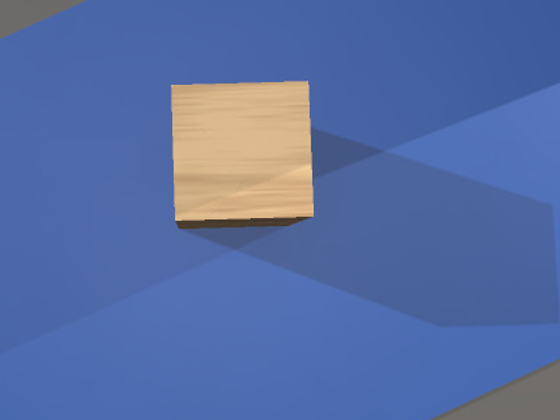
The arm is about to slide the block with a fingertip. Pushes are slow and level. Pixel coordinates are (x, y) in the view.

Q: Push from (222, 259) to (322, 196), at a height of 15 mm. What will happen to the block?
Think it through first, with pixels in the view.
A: In the view, it goes mostly right.
The center of mass is at (236, 163). Projected to the push's height, it's at (233, 169).
The push's line passes below the center of mass.
Pushing right, below the center of mass, turns it counterclockwise.
Answer: It slides, and turns counterclockwise by about 25° (seen from above).
